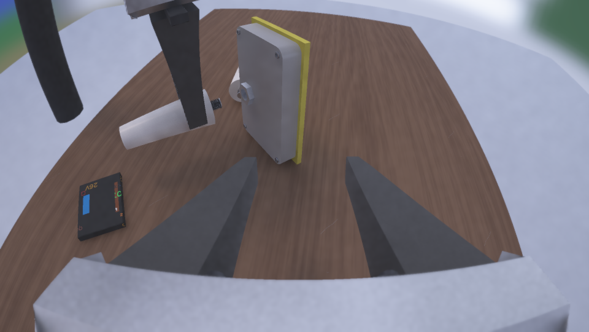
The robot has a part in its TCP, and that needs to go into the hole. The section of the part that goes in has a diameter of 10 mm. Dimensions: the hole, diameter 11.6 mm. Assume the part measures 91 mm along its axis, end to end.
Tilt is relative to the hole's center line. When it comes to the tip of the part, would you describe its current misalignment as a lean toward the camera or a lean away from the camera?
Toward
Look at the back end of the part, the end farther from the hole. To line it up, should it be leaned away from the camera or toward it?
Toward it
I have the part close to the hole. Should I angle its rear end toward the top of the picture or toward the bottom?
Bottom
